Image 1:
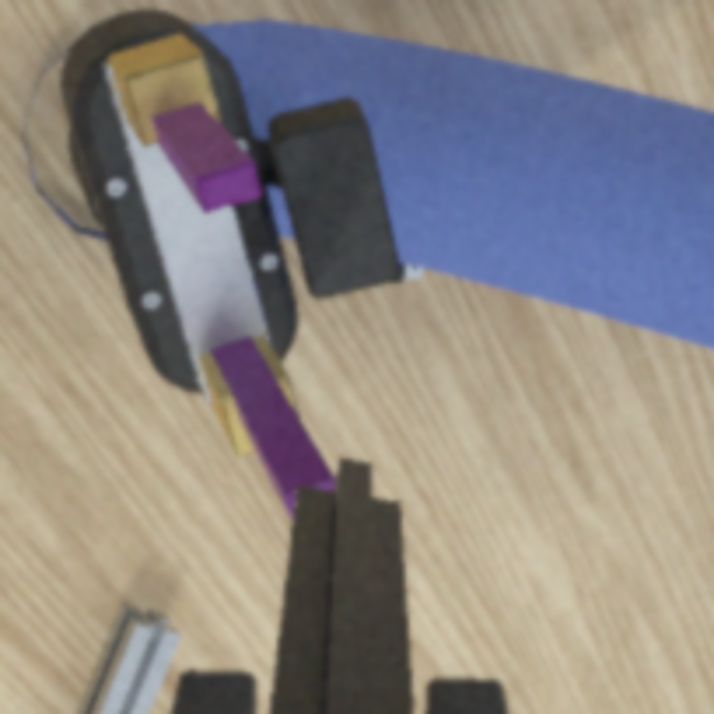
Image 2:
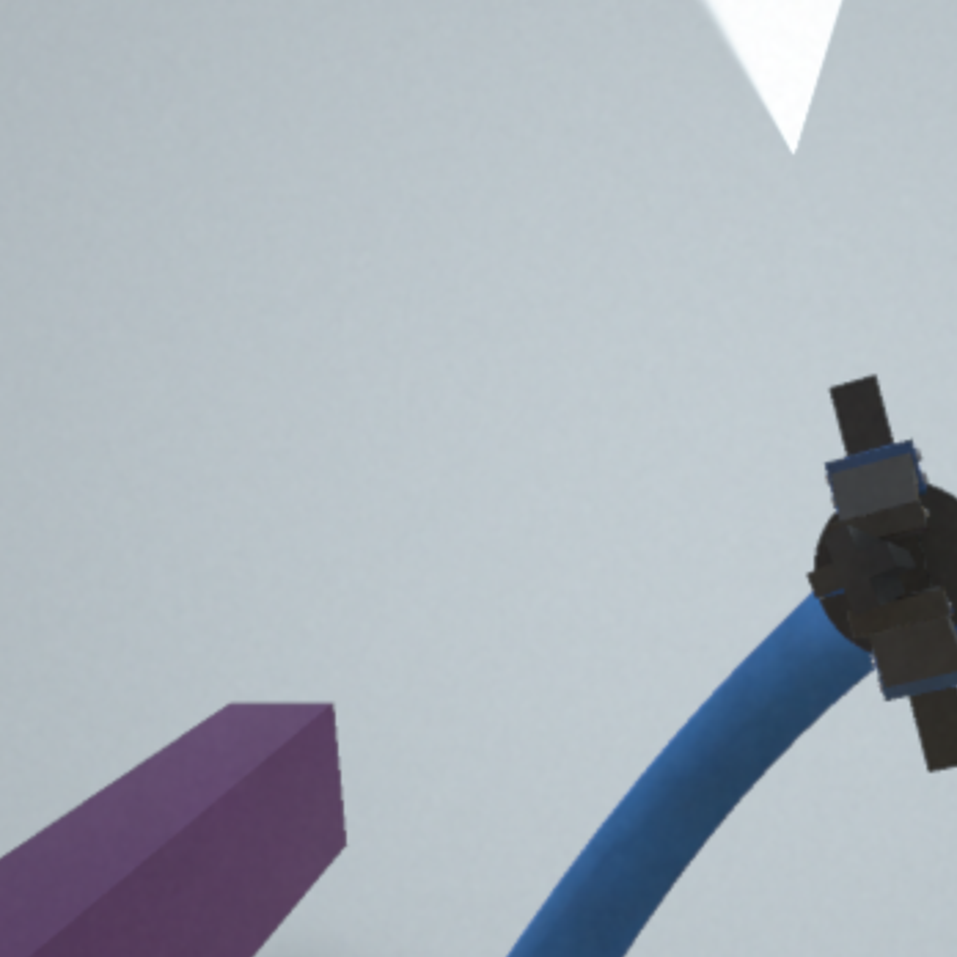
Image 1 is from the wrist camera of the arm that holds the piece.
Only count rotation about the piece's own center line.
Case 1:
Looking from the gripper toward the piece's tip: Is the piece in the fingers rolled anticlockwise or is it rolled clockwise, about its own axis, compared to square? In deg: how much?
8 degrees clockwise
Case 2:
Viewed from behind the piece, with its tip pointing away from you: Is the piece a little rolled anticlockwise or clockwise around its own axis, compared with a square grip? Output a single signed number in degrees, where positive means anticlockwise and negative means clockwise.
-8
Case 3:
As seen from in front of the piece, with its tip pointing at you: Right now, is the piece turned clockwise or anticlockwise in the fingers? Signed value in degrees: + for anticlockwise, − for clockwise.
8
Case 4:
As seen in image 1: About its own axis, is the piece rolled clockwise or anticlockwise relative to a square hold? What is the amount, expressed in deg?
8 degrees clockwise
